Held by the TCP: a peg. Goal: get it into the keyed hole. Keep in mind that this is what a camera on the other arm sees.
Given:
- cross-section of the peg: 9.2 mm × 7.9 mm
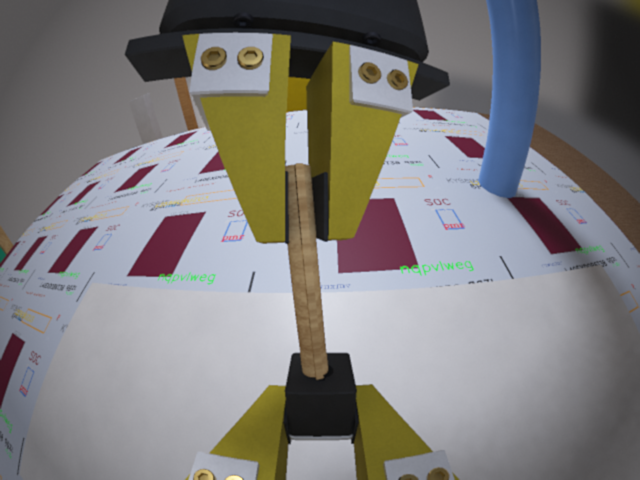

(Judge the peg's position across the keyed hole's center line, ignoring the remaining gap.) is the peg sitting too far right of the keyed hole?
no
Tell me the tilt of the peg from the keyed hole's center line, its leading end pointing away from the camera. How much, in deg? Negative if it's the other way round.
0
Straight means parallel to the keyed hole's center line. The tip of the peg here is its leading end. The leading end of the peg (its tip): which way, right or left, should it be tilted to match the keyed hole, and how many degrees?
Left, 4°
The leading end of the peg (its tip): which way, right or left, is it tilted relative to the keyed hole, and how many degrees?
Right, 4°
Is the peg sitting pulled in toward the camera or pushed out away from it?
Pulled in toward the camera, 3.2 mm.
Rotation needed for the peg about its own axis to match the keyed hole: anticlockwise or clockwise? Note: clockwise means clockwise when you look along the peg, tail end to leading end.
clockwise
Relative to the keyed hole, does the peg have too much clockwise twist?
No.
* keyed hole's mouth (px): (320, 370)
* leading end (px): (315, 370)
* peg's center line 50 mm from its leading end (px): (298, 205)
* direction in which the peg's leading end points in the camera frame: [0.08, 0.99, 0.12]
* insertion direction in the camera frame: [0.01, 0.99, 0.12]
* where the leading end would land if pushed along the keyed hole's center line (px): (315, 376)
